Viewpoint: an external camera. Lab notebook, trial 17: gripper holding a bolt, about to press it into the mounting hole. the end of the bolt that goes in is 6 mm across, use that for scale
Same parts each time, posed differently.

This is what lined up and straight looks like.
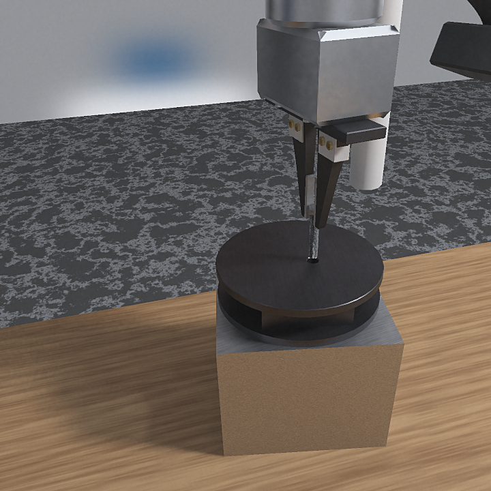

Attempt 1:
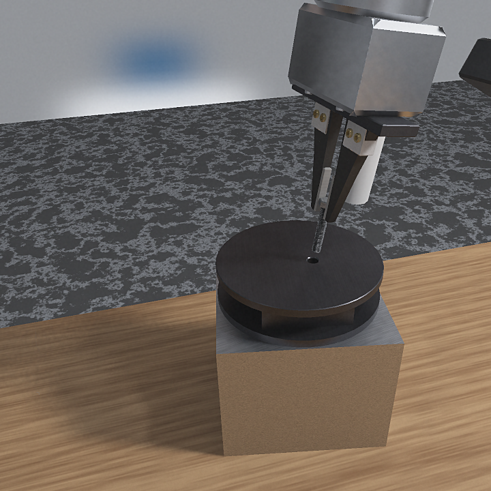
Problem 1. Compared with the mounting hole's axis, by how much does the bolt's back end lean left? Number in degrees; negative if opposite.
-8.8
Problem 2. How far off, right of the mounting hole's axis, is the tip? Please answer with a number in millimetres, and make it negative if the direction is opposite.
1.7
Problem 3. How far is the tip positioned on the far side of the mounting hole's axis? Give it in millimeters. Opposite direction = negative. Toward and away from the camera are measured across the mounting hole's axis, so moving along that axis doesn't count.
0.4
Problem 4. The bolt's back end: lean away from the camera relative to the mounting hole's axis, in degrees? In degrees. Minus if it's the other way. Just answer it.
2.4
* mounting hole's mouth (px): (312, 260)
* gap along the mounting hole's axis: 6.9 mm
